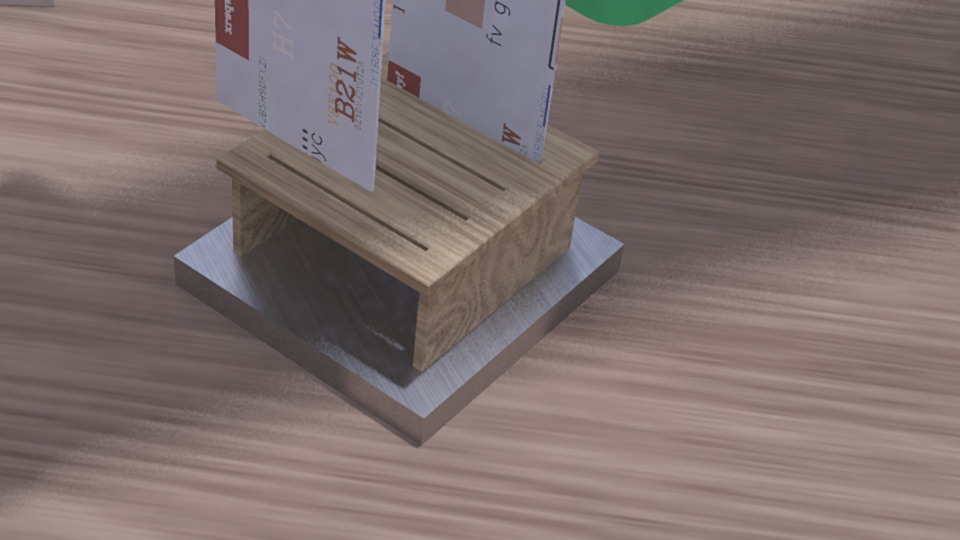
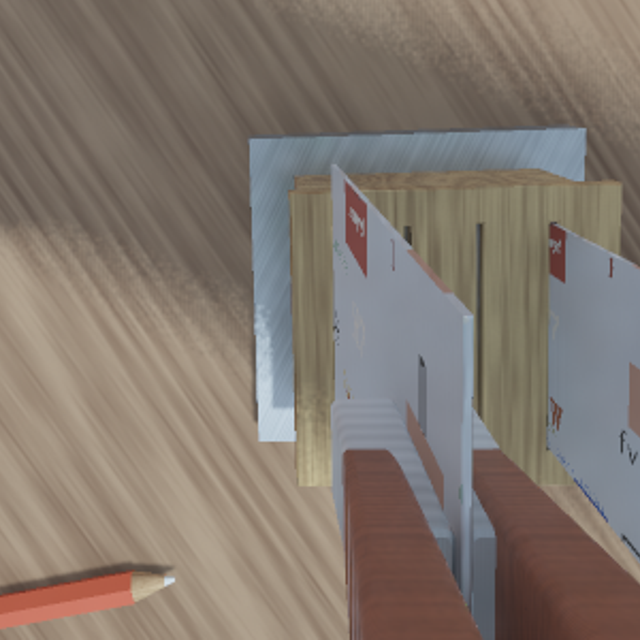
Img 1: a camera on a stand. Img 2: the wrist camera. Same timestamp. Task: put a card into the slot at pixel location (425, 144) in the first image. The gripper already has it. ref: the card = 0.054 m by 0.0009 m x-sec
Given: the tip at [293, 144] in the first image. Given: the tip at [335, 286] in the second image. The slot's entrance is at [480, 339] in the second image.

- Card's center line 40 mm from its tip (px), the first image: [295, 13]
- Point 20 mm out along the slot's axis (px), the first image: [430, 84]
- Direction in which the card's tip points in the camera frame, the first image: [-0.09, 0.74, 0.67]
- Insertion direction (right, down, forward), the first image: [-0.09, 0.74, 0.67]
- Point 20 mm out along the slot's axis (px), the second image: [515, 380]
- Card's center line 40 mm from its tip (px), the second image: [370, 371]
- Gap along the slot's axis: 9.8 mm
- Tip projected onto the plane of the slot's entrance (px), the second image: [329, 272]
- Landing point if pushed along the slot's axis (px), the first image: [293, 174]
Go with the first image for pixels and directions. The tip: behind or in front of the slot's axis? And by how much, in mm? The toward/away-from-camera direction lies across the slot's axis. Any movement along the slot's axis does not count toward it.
In front, 16.1 mm
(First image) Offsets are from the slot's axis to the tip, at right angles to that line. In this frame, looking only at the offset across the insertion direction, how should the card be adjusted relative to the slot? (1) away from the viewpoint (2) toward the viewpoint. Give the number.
1
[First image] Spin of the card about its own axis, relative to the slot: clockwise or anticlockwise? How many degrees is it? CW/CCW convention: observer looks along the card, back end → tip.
0°
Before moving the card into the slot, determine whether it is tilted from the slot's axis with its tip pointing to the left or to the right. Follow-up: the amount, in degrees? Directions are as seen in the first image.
0°
